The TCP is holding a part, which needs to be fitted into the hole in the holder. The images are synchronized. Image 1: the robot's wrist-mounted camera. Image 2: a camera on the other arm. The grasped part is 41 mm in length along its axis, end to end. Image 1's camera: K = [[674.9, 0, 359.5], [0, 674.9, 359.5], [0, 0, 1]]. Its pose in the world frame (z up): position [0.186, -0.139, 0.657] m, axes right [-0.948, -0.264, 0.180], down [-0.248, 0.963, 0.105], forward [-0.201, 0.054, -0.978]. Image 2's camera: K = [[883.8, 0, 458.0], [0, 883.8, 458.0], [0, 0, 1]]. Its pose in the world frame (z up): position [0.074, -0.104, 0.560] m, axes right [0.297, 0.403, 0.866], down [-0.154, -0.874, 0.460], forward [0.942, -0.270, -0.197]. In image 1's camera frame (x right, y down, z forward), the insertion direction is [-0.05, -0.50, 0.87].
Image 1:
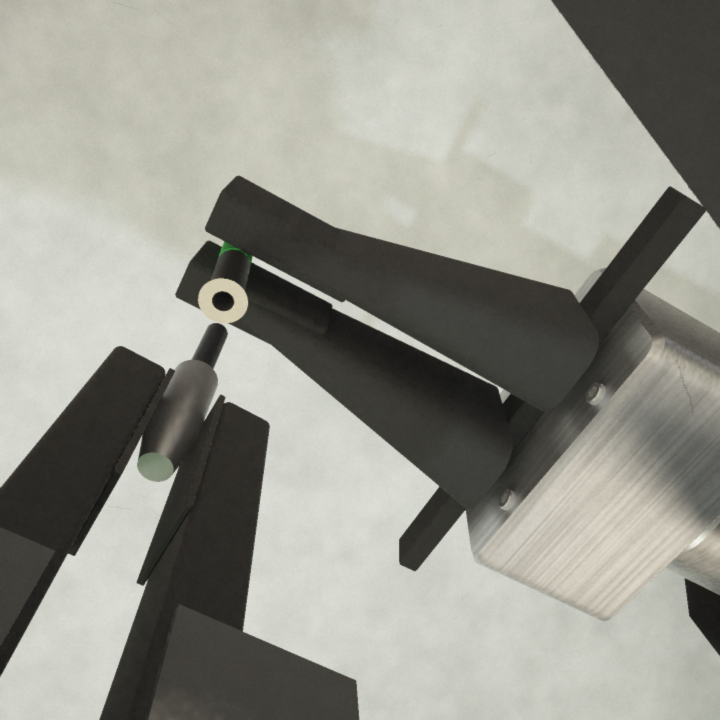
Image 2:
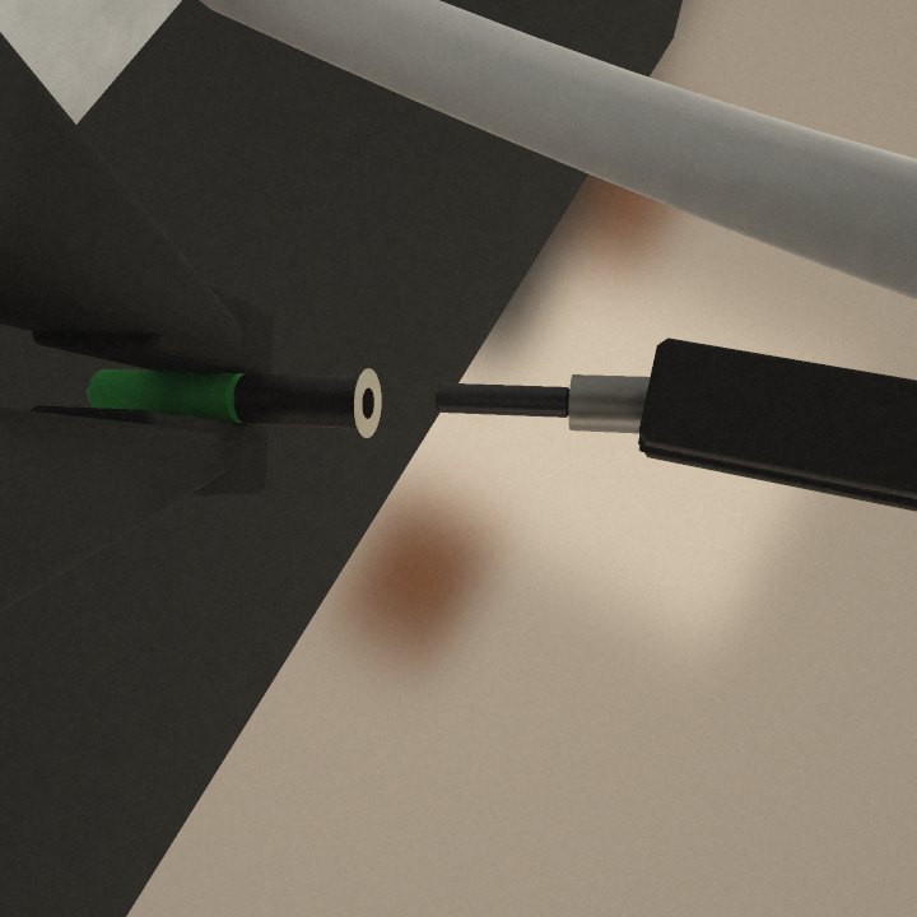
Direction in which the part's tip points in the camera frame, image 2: [-0.97, -0.05, 0.22]
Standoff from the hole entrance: 10 mm
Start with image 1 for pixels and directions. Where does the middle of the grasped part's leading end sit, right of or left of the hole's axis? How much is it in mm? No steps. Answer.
1 mm right
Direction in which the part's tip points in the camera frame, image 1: [0.01, -0.47, 0.88]
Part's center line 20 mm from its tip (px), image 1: [192, 385]
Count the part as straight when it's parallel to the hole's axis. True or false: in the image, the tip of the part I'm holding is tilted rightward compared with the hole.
True
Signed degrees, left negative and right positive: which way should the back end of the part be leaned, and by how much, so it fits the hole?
+4°
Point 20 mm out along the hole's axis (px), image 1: [208, 350]
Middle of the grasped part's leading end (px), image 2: [437, 397]
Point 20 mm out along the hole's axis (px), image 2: [507, 408]
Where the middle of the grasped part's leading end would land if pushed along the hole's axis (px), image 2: [366, 395]
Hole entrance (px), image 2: [368, 403]
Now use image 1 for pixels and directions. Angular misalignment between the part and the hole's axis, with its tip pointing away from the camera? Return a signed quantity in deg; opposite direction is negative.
0
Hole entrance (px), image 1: [223, 301]
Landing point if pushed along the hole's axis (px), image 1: [224, 307]
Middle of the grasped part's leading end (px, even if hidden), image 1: [217, 331]
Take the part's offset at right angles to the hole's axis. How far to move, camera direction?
1 mm toward the camera.
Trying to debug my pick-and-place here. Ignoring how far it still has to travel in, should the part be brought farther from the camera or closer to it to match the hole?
Closer
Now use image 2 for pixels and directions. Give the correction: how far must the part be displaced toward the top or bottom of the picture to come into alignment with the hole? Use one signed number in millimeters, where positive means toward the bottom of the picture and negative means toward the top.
+1 mm
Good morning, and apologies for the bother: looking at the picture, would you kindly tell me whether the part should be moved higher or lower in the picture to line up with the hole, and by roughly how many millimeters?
Lower, by 1 mm
